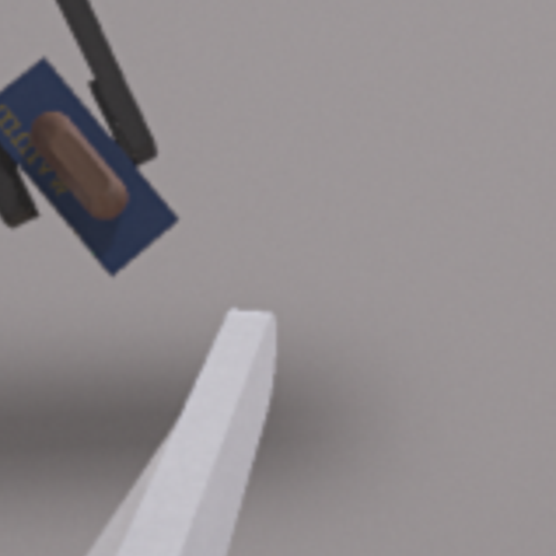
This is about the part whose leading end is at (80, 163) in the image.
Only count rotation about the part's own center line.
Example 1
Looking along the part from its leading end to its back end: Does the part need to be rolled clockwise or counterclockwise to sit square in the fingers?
clockwise
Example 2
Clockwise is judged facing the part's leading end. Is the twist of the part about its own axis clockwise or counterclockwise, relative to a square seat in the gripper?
counterclockwise
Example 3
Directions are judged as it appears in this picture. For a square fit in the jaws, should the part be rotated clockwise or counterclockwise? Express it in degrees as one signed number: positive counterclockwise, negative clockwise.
-13
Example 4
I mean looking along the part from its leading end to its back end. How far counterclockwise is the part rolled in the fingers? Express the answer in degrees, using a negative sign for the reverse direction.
13
